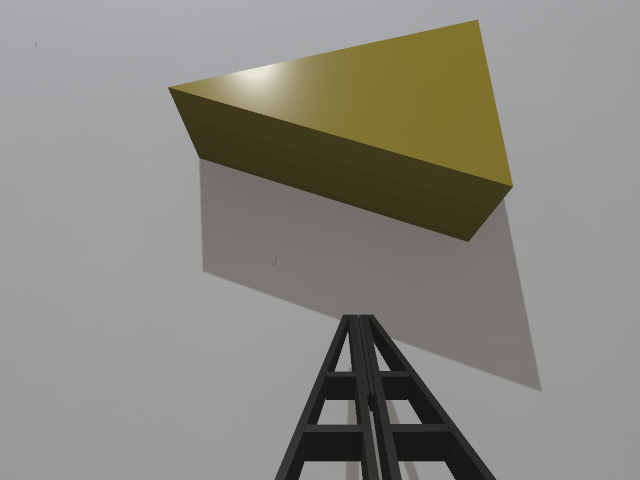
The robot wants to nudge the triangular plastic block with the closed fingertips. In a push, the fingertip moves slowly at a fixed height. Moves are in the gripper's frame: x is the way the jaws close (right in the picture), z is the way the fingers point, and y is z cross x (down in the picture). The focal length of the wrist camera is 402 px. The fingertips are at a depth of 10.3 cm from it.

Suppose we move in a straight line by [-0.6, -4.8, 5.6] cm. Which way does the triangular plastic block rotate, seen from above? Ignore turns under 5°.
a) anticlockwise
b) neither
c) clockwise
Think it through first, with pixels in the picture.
The push goes from [357, 322] to [331, 104].
In the picture, it goes mostly up.
The center of mass is at [376, 130]. Projected to the push's height, it's at [373, 146].
The push's line passes left of the center of mass.
Pushing up, left of the center of mass, turns it clockwise.
Answer: c
